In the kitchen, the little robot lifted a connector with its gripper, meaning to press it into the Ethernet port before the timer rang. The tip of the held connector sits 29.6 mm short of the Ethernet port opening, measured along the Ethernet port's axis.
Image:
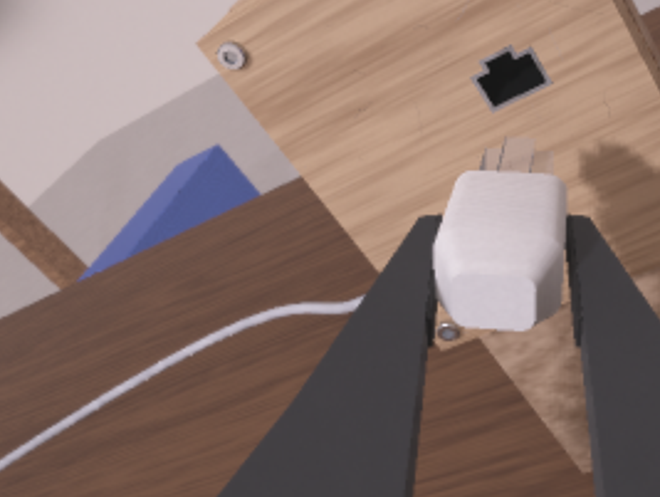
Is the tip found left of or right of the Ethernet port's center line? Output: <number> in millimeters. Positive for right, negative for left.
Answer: 3.1
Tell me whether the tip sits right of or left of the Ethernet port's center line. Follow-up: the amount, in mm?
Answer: right, 3.1 mm
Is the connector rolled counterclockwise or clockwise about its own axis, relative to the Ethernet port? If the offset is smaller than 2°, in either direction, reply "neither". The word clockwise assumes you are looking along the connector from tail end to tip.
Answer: clockwise
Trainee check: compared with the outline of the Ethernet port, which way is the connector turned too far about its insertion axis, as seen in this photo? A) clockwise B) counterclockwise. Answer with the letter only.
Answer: A
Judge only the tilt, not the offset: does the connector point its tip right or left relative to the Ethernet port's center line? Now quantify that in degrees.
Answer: right, 2.8°
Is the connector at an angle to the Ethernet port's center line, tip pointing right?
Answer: yes
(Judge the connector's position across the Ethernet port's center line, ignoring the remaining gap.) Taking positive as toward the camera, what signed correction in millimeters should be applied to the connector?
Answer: +1.9 mm
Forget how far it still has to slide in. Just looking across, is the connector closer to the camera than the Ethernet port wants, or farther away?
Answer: farther away
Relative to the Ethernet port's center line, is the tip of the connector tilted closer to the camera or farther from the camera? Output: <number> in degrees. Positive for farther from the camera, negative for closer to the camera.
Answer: 5.0
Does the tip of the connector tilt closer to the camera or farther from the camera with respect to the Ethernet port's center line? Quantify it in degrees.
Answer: farther, 5.0°
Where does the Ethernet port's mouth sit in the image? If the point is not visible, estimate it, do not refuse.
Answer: (511, 80)
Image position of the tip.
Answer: (519, 166)
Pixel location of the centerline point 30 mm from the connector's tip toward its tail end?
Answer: (500, 262)
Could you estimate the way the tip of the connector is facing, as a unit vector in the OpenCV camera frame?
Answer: [0.10, -0.43, 0.90]
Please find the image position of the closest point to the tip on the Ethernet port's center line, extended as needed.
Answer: (502, 154)
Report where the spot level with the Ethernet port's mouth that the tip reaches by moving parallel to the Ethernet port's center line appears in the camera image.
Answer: (525, 90)
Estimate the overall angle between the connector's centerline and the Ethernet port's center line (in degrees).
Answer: 5.8°
